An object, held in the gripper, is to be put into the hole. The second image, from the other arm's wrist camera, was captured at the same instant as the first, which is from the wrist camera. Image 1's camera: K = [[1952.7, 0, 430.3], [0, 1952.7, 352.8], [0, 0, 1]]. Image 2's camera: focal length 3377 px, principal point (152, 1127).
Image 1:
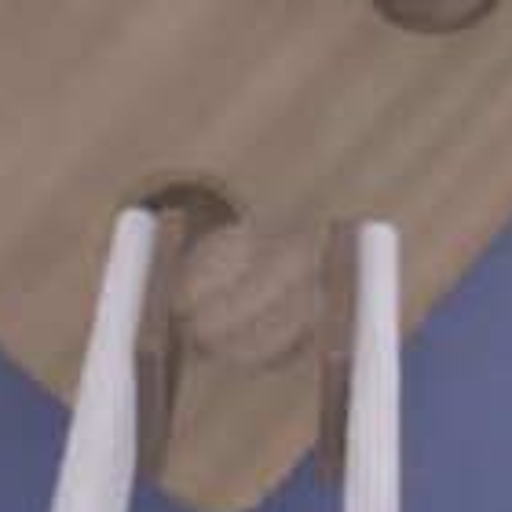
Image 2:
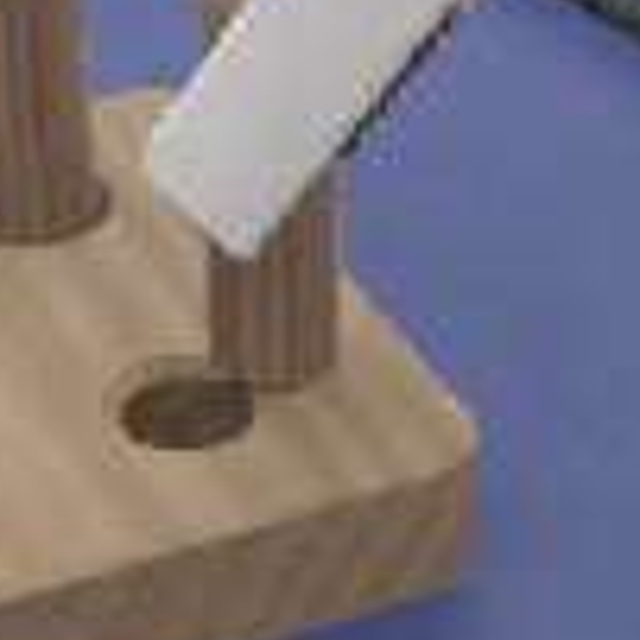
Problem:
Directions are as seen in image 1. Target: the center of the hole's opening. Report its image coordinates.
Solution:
(182, 245)
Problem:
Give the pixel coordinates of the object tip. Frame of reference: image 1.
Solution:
(263, 299)
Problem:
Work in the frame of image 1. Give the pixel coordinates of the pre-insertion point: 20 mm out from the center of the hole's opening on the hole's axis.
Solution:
(164, 235)
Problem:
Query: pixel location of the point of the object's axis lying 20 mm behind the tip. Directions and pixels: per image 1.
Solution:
(255, 299)
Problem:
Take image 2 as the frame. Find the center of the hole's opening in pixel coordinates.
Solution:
(186, 401)
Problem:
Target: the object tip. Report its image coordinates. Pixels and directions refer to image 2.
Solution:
(274, 362)
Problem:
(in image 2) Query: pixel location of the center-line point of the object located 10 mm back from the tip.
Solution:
(273, 259)
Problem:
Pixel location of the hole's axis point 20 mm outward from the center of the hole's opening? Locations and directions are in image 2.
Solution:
(174, 189)
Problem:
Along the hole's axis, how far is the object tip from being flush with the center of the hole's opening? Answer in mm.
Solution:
0.5 mm
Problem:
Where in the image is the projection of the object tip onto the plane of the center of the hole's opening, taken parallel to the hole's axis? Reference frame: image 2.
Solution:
(275, 367)
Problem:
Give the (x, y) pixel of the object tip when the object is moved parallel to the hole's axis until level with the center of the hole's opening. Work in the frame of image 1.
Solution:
(263, 299)
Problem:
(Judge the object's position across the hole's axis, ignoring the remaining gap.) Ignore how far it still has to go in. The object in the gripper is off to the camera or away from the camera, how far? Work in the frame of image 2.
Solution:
Away from the camera, 4.3 mm.
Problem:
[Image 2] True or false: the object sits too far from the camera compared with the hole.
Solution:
True
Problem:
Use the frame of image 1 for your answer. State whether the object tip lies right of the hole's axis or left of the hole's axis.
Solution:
right
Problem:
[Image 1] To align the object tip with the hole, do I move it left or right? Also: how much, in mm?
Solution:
left, 7.3 mm
